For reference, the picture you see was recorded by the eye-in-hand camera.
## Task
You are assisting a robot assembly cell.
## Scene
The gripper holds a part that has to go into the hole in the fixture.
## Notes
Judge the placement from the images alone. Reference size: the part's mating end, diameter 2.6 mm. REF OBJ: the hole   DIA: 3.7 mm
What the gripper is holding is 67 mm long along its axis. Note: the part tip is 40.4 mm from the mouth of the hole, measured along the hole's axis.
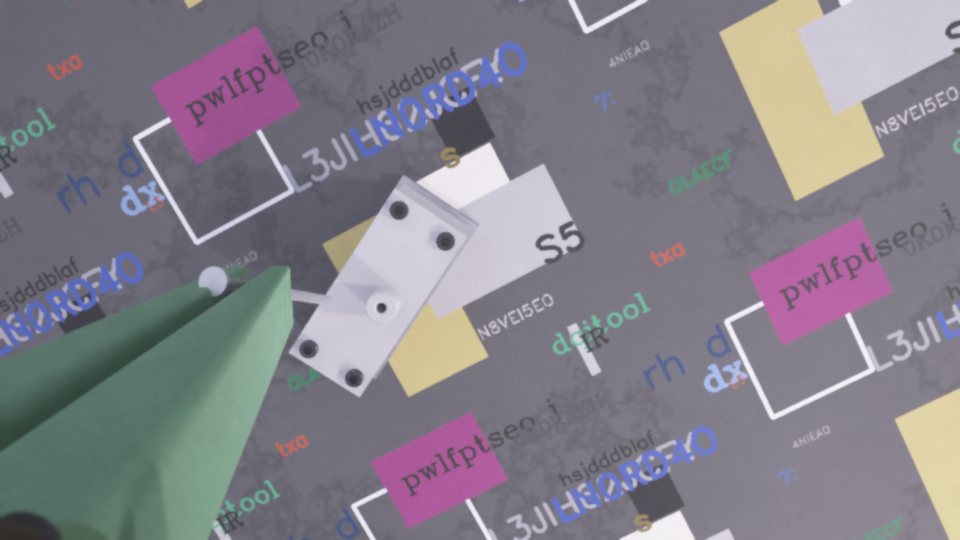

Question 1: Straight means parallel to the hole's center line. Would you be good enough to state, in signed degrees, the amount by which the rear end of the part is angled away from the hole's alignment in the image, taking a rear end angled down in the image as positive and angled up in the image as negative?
-15°
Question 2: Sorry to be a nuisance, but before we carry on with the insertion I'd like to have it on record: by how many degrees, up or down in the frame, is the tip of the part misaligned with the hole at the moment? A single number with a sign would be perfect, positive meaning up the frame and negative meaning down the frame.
-15°
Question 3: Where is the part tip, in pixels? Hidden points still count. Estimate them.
(332, 301)
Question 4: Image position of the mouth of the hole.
(381, 308)
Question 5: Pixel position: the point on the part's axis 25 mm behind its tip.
(297, 295)
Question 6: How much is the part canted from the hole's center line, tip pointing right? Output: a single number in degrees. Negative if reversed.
7
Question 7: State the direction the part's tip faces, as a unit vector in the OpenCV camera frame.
[0.13, 0.10, 0.99]
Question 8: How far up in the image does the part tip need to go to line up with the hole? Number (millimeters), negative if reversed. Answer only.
-11.1
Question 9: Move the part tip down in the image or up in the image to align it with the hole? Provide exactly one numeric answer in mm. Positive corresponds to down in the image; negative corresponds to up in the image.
11.1
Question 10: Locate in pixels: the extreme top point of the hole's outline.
(380, 303)
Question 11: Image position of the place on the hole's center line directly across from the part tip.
(360, 338)
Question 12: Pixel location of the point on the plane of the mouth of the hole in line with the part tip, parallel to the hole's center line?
(357, 276)
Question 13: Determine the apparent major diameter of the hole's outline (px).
11
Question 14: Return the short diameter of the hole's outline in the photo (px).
10
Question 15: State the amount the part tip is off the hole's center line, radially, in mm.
13.5
